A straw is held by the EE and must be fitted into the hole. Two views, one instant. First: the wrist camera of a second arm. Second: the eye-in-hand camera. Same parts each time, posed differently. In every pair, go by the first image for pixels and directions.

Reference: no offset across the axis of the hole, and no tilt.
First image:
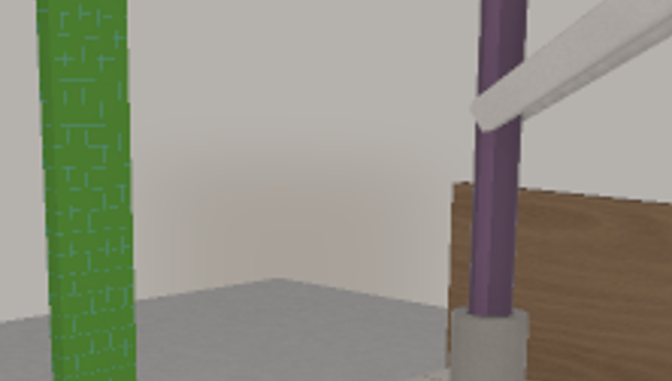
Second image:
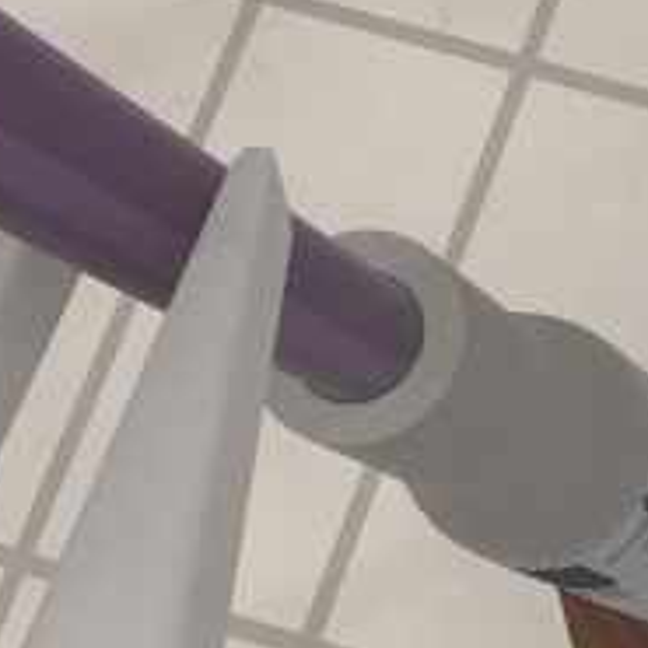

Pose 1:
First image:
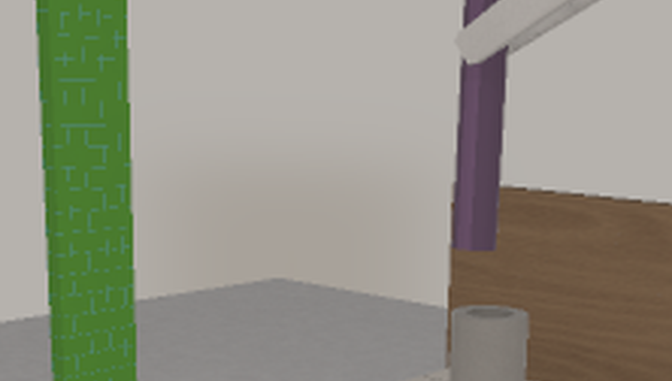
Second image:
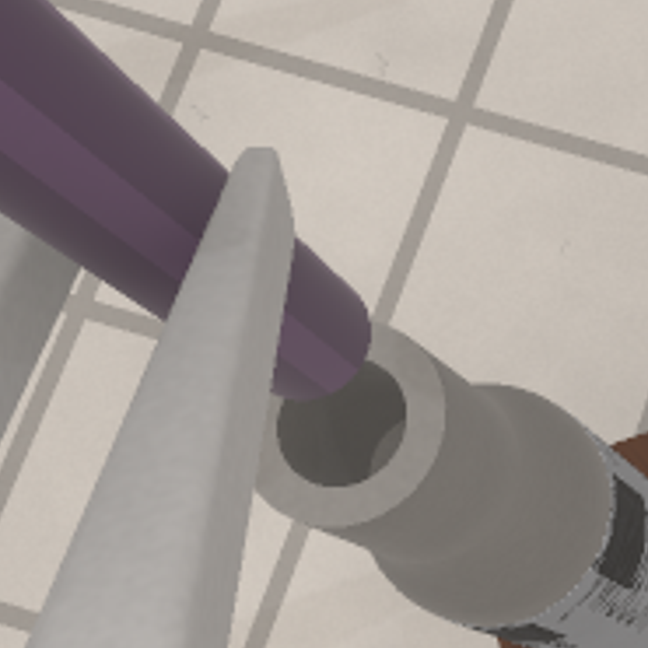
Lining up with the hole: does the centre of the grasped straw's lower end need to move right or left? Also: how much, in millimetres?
right, 4.0 mm
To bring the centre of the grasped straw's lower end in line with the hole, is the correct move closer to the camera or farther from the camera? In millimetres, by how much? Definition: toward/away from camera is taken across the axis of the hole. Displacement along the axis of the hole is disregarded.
closer, 1.7 mm
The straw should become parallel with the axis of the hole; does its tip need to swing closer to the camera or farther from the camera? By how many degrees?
farther, 3 degrees
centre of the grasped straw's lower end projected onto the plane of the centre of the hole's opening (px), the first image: x=471, y=310
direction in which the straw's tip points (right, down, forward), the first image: [-0.05, 0.98, 0.19]

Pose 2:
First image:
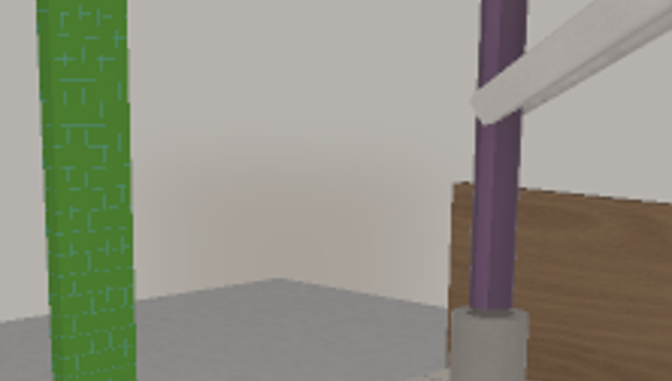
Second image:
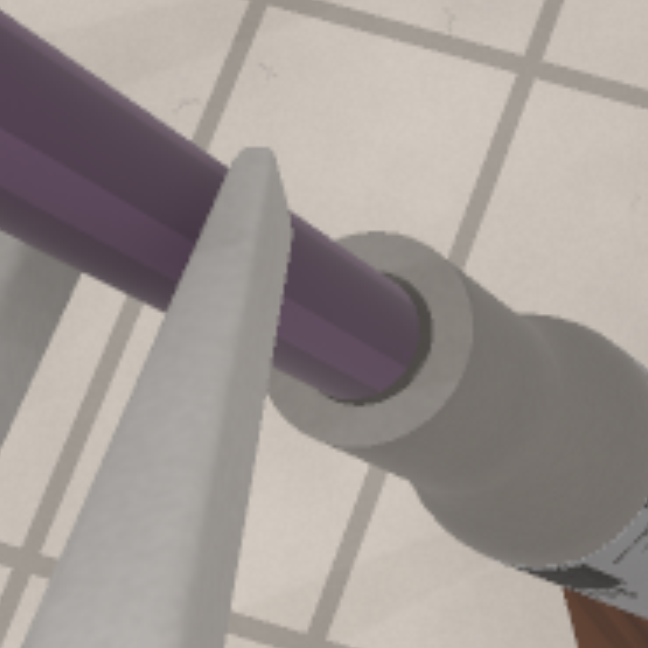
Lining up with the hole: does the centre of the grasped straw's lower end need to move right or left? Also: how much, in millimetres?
0.0 mm
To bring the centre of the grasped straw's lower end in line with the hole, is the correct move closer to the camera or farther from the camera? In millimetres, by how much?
farther, 0.3 mm
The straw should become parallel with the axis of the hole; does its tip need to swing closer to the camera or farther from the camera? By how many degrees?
0 degrees
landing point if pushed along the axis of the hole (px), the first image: x=490, y=313
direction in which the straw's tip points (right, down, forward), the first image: [-0.04, 0.97, 0.24]

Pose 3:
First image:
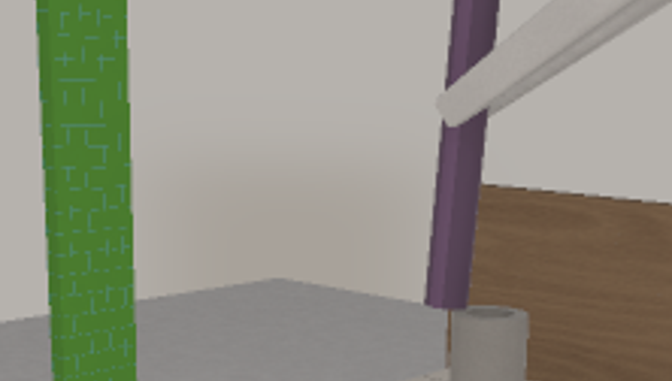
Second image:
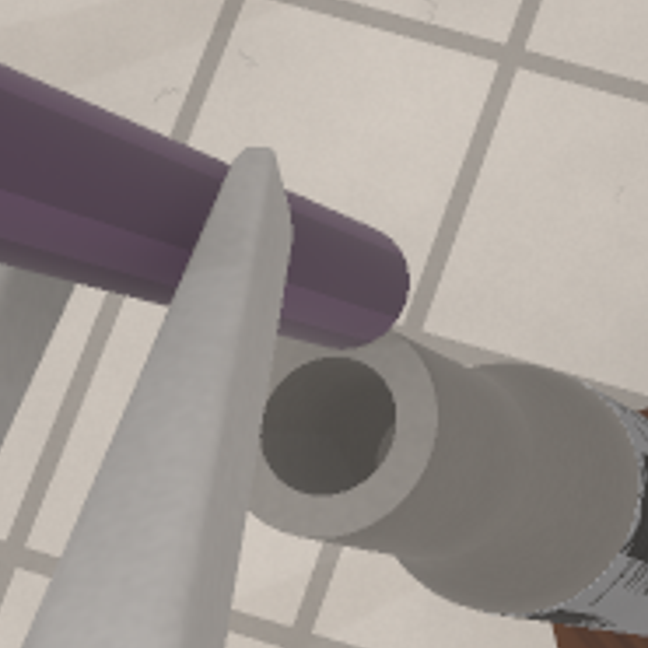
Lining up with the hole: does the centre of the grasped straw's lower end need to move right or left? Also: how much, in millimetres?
right, 9.4 mm
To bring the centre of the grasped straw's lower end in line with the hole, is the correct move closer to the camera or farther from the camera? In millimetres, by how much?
closer, 3.9 mm
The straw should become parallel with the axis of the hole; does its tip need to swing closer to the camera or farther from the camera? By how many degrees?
0 degrees
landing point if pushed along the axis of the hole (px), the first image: x=445, y=307
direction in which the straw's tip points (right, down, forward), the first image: [-0.10, 0.97, 0.23]

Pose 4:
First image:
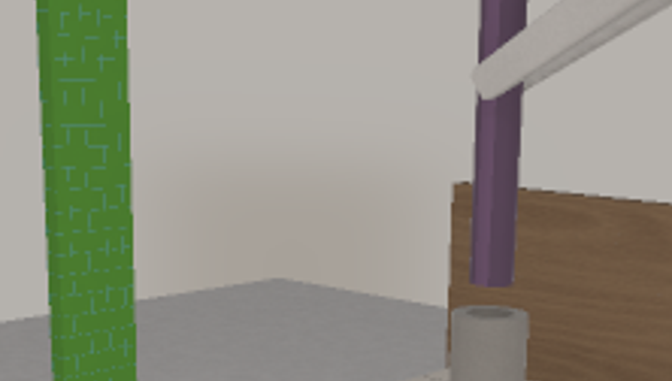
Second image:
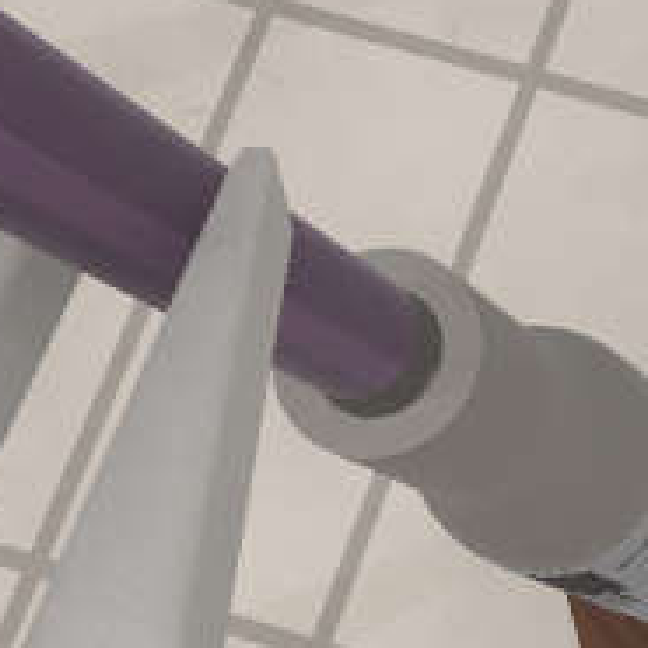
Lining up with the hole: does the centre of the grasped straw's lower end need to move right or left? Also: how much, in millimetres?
right, 0.1 mm
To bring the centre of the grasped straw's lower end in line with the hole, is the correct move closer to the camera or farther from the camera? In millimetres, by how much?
closer, 0.2 mm
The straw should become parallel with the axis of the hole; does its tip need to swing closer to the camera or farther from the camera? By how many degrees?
0 degrees
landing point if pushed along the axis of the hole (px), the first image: x=489, y=312
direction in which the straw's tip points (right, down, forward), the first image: [-0.04, 0.97, 0.24]

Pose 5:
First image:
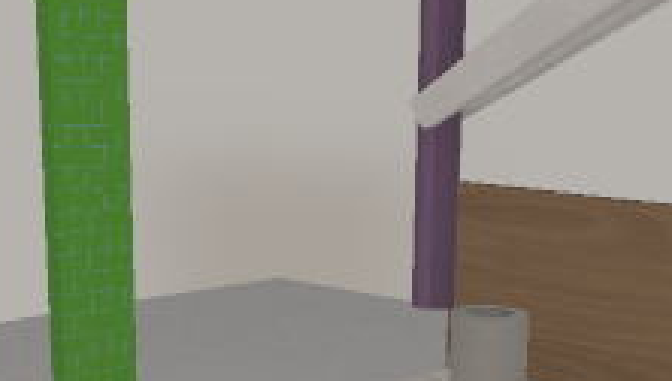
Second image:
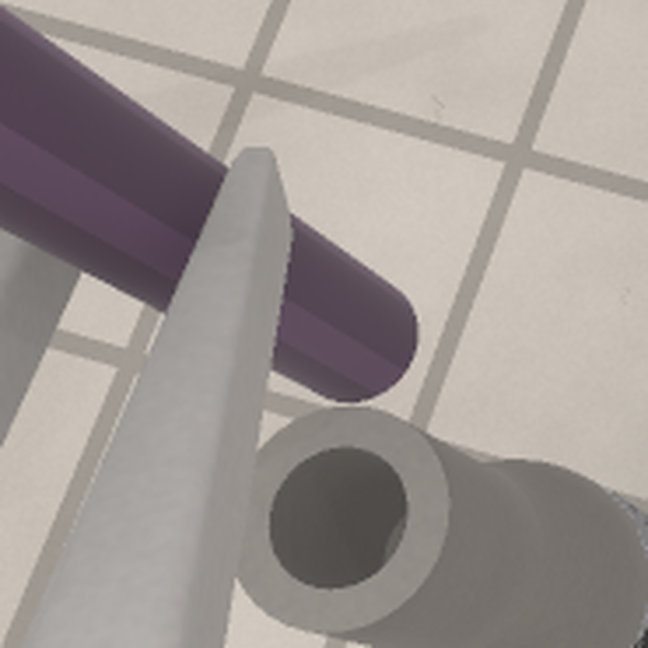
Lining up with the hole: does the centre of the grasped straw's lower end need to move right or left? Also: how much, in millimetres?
right, 12.1 mm
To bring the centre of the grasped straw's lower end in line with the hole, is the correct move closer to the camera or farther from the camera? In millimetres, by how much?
closer, 4.4 mm
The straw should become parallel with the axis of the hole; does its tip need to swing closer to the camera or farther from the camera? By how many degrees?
0 degrees
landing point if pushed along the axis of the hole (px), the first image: x=433, y=306
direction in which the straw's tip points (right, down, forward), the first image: [-0.04, 0.97, 0.24]
